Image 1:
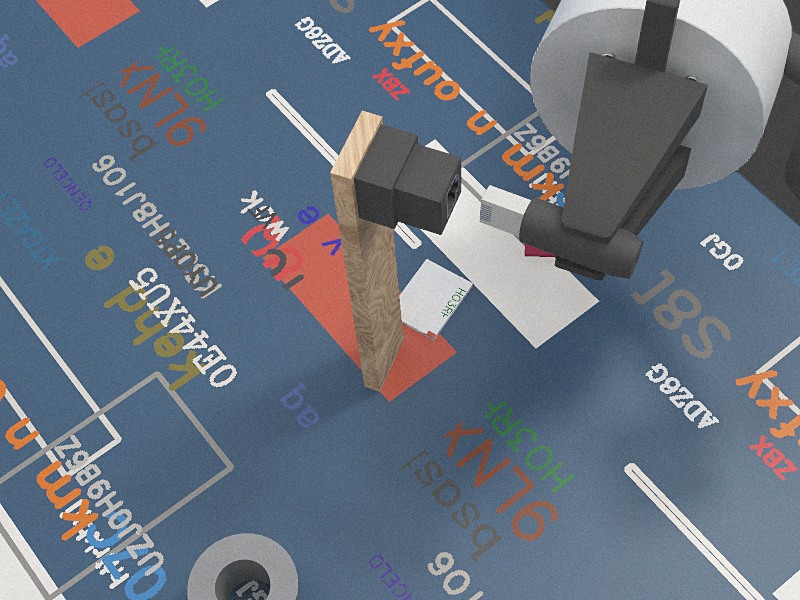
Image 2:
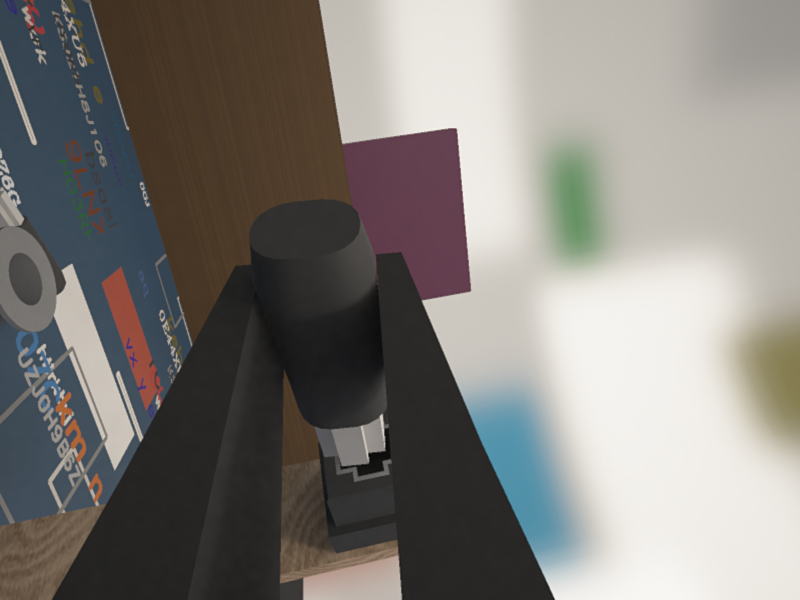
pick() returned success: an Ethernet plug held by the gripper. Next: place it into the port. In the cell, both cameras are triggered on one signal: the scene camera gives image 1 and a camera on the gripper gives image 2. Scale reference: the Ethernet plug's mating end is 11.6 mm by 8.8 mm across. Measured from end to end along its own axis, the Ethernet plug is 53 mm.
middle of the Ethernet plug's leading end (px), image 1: x=484, y=203
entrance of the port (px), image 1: x=451, y=196
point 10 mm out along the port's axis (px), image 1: x=480, y=205
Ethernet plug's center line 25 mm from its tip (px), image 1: x=555, y=229
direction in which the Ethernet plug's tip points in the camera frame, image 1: [-0.90, -0.36, 0.24]
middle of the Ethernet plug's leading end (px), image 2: x=354, y=438
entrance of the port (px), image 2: x=366, y=448
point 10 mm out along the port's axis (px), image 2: x=362, y=426
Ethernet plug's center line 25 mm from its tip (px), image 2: x=336, y=362
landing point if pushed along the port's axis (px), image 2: x=359, y=460
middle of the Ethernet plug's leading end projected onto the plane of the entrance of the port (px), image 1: x=454, y=194
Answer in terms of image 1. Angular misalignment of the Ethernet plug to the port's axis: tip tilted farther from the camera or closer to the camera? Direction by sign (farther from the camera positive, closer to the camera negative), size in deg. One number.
+1
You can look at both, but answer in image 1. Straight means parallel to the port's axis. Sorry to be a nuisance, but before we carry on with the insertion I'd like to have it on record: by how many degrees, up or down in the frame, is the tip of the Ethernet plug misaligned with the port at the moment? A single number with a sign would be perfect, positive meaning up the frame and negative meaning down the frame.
+3°
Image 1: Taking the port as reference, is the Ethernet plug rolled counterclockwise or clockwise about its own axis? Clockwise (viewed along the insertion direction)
clockwise
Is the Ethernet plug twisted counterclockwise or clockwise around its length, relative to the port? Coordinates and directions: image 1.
clockwise
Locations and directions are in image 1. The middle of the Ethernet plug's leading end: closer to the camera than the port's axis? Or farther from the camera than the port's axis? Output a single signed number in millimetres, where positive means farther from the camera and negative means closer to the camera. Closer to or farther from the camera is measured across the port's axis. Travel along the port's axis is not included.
+2.9
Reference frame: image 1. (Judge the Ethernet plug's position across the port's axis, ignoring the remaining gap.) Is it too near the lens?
No
